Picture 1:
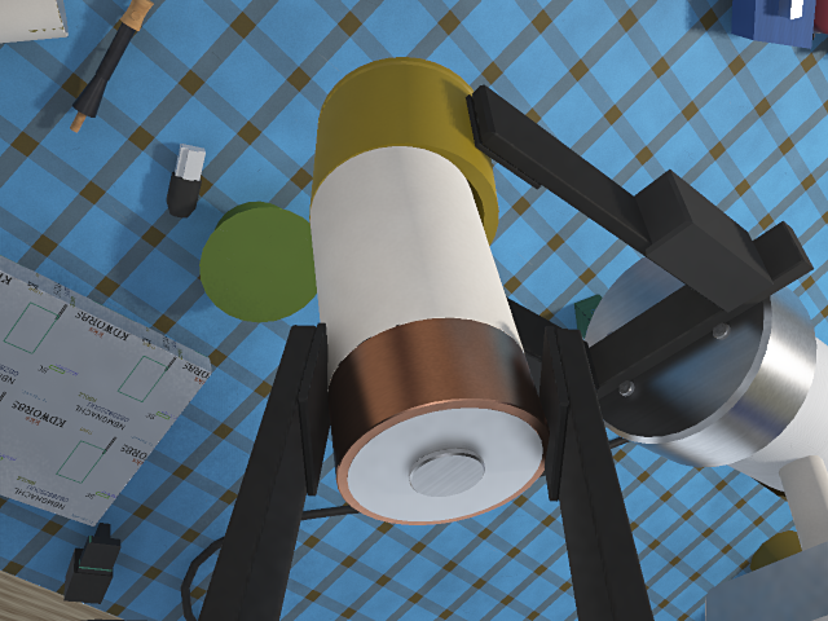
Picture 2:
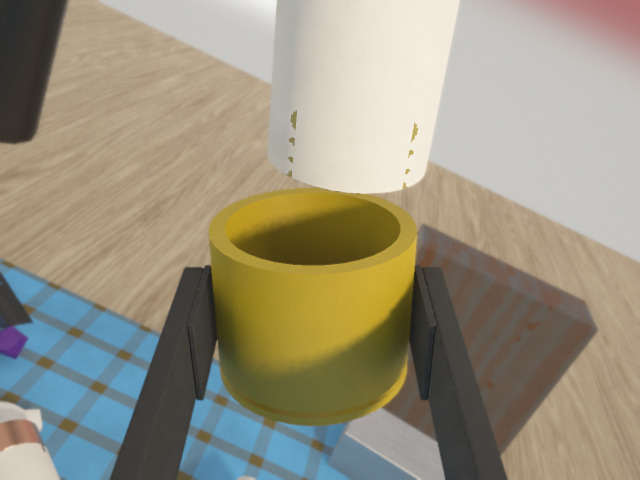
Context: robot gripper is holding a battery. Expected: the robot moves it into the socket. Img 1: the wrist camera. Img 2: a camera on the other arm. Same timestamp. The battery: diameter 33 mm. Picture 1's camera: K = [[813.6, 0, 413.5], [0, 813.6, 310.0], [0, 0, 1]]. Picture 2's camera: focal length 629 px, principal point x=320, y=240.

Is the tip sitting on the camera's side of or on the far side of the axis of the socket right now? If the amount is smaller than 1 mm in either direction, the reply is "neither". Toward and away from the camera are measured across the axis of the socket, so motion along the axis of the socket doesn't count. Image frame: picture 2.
Far side
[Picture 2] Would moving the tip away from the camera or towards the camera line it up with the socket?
Towards
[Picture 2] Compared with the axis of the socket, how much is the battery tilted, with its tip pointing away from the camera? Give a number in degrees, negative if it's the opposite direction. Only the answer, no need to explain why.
5
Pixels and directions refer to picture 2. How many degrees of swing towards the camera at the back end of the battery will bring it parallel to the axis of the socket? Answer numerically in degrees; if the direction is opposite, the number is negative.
-5
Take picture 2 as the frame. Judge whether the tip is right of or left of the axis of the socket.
Right
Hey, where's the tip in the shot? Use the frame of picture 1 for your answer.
x=392, y=214
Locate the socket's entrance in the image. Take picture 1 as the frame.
x=404, y=222
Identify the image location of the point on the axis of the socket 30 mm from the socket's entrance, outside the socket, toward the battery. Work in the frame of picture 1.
x=407, y=322
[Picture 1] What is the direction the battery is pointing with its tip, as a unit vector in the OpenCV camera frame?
[-0.15, -0.71, 0.69]
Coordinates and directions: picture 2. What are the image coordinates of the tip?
x=346, y=159
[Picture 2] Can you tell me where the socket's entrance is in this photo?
x=312, y=224
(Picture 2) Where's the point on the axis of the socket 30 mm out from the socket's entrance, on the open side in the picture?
x=312, y=74
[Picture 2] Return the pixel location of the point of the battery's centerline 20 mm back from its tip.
x=358, y=63
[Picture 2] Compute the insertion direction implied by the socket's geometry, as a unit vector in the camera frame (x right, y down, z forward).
[0.00, 0.90, 0.43]
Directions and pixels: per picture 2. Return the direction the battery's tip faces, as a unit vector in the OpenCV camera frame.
[-0.10, 0.86, 0.50]
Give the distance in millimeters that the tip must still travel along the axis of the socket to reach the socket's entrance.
11 mm
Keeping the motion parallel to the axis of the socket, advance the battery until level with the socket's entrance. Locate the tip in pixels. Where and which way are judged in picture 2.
x=345, y=206
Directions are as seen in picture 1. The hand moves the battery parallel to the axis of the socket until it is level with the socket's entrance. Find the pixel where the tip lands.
x=391, y=181
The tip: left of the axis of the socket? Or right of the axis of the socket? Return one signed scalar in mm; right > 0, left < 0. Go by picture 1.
-3
